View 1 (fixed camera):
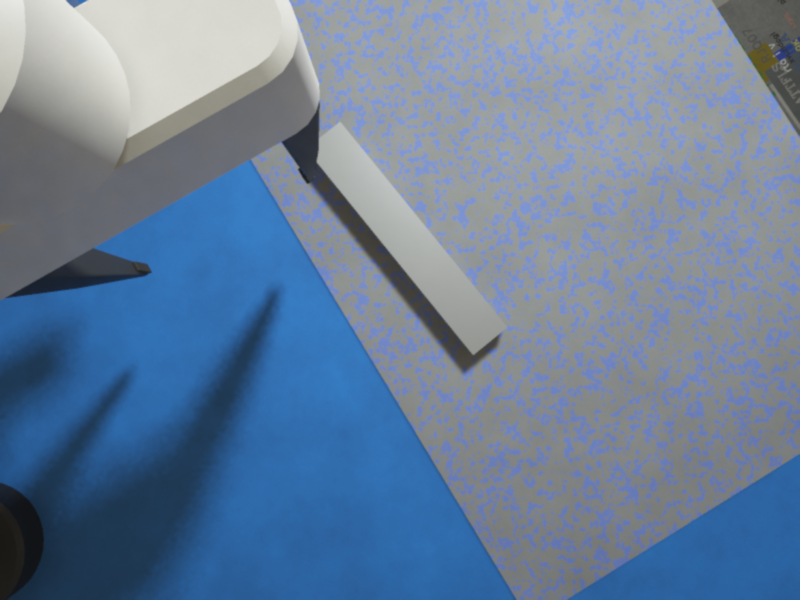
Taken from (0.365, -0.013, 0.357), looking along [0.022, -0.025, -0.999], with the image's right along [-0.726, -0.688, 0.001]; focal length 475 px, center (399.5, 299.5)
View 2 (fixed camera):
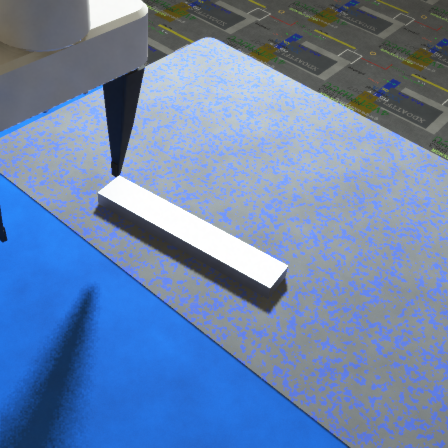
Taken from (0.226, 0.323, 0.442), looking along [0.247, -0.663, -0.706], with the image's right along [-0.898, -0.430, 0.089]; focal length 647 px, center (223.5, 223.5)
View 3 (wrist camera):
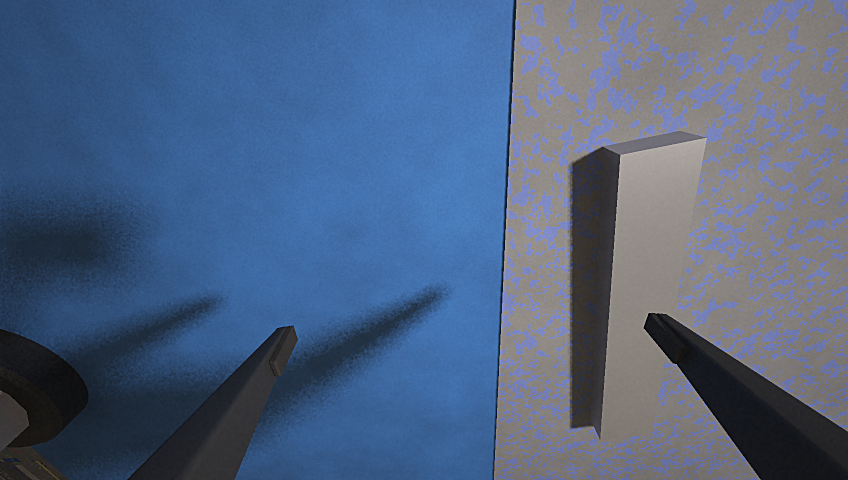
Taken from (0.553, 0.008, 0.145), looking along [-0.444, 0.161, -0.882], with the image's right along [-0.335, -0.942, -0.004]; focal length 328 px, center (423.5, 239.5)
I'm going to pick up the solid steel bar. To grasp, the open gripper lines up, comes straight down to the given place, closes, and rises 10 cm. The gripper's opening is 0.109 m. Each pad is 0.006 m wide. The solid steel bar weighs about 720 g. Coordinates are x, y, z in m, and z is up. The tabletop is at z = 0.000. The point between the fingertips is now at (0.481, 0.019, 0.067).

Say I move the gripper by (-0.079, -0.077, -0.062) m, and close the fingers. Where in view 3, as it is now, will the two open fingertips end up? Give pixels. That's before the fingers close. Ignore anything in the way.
(530, 318) and (731, 311)

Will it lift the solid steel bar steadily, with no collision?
Yes

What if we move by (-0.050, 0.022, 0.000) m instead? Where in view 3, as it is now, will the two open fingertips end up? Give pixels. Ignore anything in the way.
(310, 435) and (588, 427)

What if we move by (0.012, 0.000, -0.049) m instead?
(321, 231) and (575, 220)

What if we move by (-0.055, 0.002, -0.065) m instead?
(382, 318) and (576, 311)

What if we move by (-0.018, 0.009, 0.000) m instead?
(299, 374) and (618, 364)
